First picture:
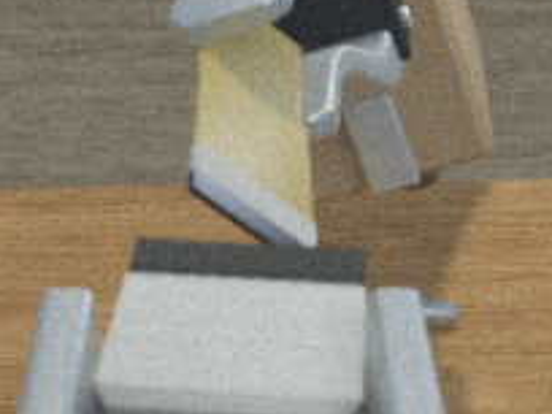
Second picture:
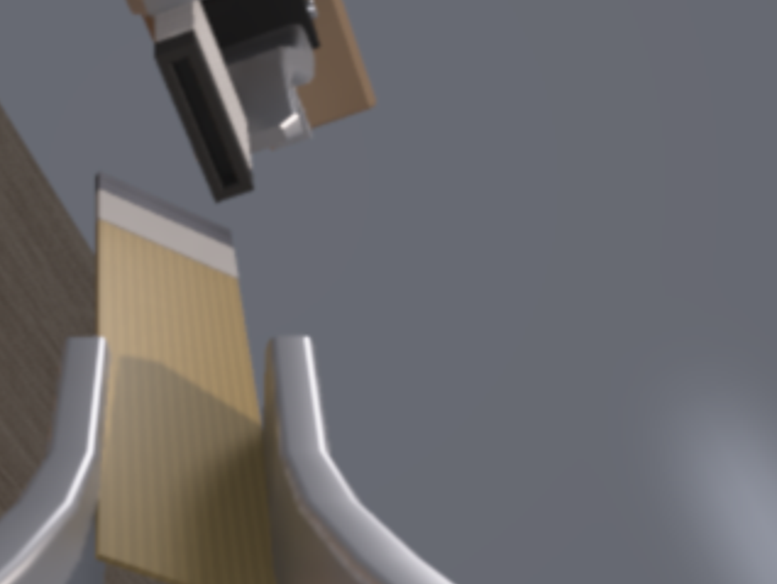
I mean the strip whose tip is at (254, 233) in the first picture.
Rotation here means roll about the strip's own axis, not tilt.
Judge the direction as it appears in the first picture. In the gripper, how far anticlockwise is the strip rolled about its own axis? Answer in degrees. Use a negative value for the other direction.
30
